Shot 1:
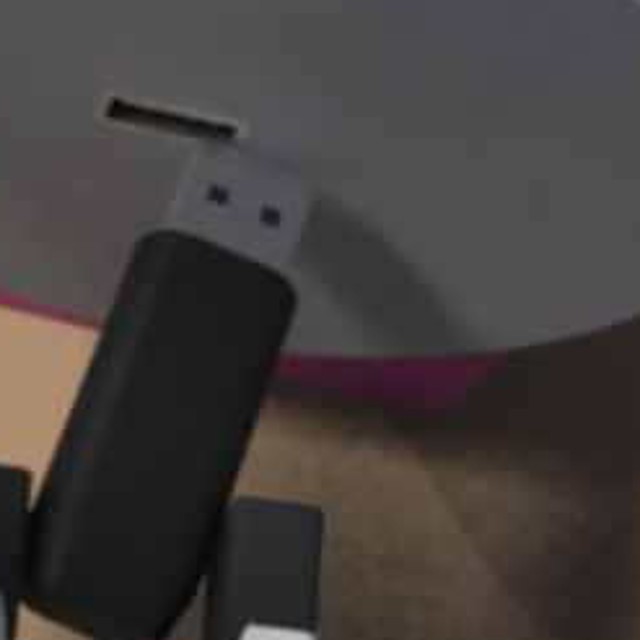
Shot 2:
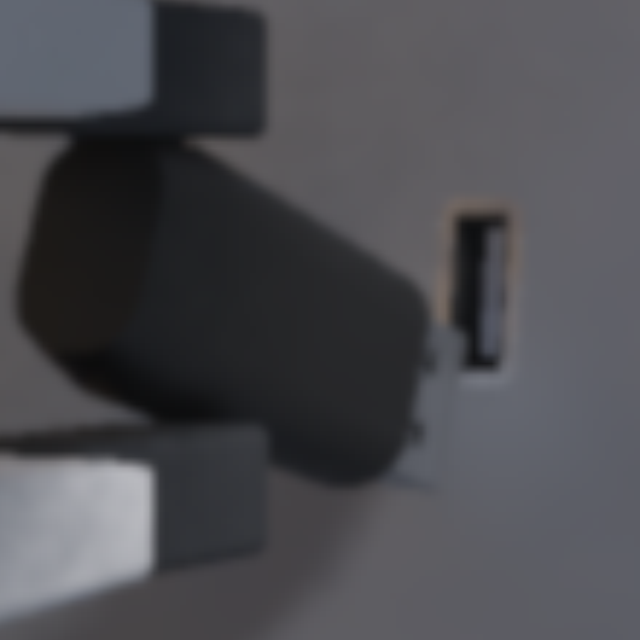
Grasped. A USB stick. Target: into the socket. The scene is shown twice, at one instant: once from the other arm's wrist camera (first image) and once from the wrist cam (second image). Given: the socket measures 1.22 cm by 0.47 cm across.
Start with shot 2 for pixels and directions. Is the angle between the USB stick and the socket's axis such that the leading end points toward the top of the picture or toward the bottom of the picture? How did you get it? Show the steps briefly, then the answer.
Leading end at [426, 411]
30 mm back along its center line: [243, 319]
If it were straight, that would be at [194, 389]
The difference has a component of 76.6 px toward the top of the picture
At about 15.71 px/mm, that's 76.6 / 15.71 = 4.9 mm
Its rear end leans asin(4.9 / 30) = 9° that way, so its leading end points toward the bottom of the picture
=> down

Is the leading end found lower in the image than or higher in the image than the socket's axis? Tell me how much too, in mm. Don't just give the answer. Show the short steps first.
Leading end at [426, 411], socket at [477, 292]
Gap along the axis ≈ 1.2 mm
Pushed straight in, it lands at [434, 412]
Its miss has a component of 124.8 px toward the bottom of the picture
Scale that way ≈ 13.17 px/mm
Offset = 124.8 / 13.17 = 9.5 mm
=> 9.5 mm lower

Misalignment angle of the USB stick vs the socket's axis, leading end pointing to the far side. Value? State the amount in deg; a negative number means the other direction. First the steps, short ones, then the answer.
If it were straight, the USB stick would be seen about 29° from end-on
It's seen about 25° from end-on
Its rear end leans 29 - 25 = 4° to the near side, so its leading end points to the far side
=> 4

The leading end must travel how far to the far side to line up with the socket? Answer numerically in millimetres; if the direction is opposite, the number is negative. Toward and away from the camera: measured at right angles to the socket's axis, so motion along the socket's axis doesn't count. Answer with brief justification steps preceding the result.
Shot 2: leading end at [426, 411], socket at [477, 292]
Shot 1: leading end at [255, 168], socket at [170, 122]
Let g be the gap along the axis, d the offset away from shot 2's camera, and s the offset downward in shot 2
s ≈ 9.5 mm
In shot 2 it looks 1.9 mm out along the axis: 0.47 g + 0.88 d - 0.05 s = 1.9
In shot 1 it looks 2.9 mm out along the axis: 0.89 g + 0.44 d + 0.09 s = 2.9
Solving: g = 1.3 mm, d = 2.0 mm
=> -2.0

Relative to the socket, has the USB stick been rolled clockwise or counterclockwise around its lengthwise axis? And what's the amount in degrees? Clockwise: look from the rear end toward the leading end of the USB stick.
3° clockwise
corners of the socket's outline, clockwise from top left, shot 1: [112, 96], [238, 126], [227, 147], [104, 117]
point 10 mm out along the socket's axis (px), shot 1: [150, 215]
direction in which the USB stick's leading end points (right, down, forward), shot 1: [0.39, -0.83, 0.41]
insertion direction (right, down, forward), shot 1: [0.25, -0.91, 0.33]
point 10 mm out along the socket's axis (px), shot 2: [412, 279]
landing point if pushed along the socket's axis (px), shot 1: [257, 157]

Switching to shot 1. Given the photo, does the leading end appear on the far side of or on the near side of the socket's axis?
far side

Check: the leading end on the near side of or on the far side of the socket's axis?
far side
